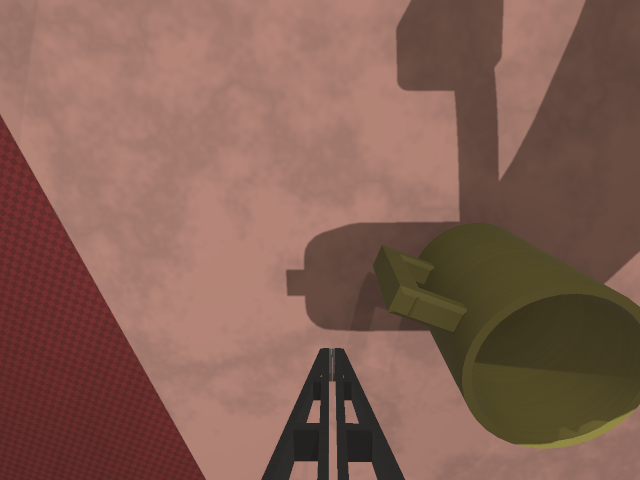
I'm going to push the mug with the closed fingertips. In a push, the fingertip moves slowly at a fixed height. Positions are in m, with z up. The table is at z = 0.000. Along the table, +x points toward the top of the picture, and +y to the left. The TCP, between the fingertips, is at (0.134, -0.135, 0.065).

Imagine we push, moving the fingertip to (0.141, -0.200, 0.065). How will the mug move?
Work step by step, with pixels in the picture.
The push goes from (331, 352) to (490, 339).
In the picture, it goes mostly right.
The center of mass is at (487, 305). Projected to the push's height, it's at (515, 336).
The push's line passes through the center of mass.
Pushing right, through the center of mass, slides it with almost no turn.
Answer: It slides along with almost no turn.
